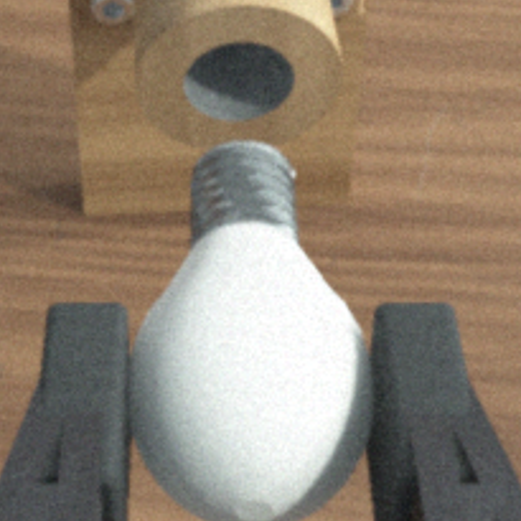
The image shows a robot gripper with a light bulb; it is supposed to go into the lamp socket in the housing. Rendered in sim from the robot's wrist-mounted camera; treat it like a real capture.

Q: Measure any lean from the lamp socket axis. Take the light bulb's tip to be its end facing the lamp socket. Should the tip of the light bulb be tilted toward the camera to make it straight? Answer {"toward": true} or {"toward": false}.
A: {"toward": true}
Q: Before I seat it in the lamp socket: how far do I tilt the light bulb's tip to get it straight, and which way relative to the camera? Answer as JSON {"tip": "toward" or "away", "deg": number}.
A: {"tip": "toward", "deg": 3}
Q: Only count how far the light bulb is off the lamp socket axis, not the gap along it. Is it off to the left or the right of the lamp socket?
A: left
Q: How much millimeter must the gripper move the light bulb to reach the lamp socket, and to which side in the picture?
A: 0.8 mm to the right
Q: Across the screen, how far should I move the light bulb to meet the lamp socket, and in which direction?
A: 0.8 mm to the right
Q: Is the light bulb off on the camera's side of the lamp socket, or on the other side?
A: the other side
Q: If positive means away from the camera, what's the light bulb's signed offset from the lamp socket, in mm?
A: +6.5 mm
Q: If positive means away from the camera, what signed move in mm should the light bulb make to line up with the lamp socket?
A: -6.5 mm
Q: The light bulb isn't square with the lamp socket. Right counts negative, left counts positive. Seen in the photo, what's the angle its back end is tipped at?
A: 3°
